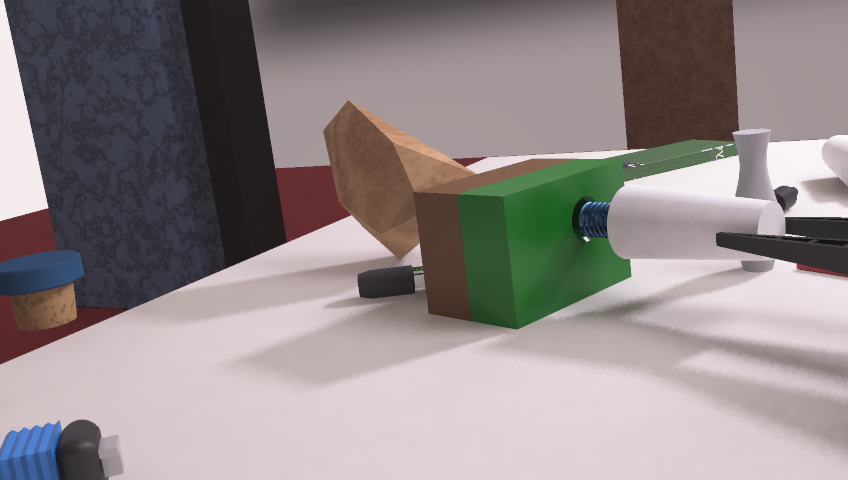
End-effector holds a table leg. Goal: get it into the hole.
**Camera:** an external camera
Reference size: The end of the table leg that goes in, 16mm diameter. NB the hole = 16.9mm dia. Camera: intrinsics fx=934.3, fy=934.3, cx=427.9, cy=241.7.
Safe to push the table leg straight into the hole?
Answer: Yes. It's lined up and straight, so slide it straight in.
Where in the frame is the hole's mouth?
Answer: (586, 219)
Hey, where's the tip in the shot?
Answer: (588, 219)
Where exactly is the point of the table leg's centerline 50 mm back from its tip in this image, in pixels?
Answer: (688, 225)
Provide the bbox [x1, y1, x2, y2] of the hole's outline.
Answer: [574, 200, 597, 237]
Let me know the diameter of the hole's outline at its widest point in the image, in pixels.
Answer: 38 px
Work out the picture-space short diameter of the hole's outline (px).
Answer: 22 px
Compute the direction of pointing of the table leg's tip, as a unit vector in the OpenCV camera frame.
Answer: [-0.69, -0.07, 0.72]
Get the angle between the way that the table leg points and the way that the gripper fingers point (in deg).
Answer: 6°
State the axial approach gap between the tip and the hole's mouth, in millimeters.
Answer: 1.2 mm
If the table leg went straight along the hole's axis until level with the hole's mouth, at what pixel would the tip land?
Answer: (586, 219)
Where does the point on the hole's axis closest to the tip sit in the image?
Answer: (588, 219)
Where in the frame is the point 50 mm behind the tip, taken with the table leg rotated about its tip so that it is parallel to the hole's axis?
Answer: (688, 225)
